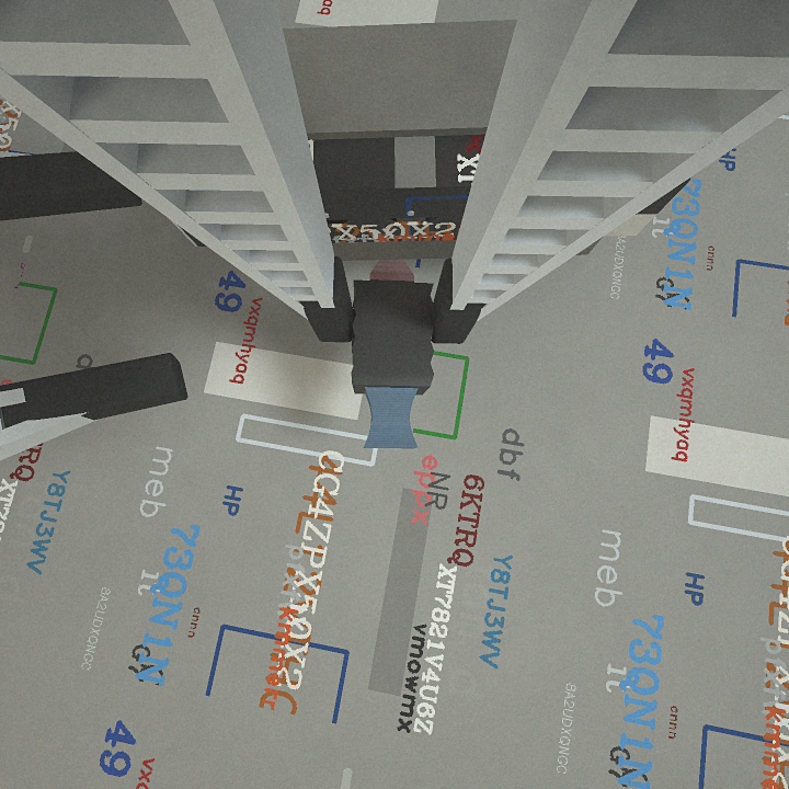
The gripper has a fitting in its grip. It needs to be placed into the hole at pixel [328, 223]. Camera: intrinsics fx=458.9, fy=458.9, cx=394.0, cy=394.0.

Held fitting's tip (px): (392,261)
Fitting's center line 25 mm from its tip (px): (391,341)
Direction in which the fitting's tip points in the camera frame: [0.01, -0.99, 0.15]
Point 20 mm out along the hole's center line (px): (327,285)
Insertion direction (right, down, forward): [-0.01, -0.99, 0.16]
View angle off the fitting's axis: 65 degrees
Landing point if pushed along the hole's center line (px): (391,222)
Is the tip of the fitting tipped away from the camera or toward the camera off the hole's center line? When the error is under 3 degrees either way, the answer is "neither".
neither
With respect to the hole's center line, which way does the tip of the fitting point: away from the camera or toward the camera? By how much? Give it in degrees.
0 degrees
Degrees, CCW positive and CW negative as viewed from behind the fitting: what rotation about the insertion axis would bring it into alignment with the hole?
6°
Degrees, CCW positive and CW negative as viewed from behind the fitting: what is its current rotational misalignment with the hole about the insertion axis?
-6°
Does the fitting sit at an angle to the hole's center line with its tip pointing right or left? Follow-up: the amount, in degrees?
Right, 1 degree
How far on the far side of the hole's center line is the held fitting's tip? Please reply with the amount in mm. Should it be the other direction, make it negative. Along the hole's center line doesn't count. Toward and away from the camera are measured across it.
-2
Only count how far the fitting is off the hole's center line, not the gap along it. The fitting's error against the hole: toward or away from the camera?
Toward
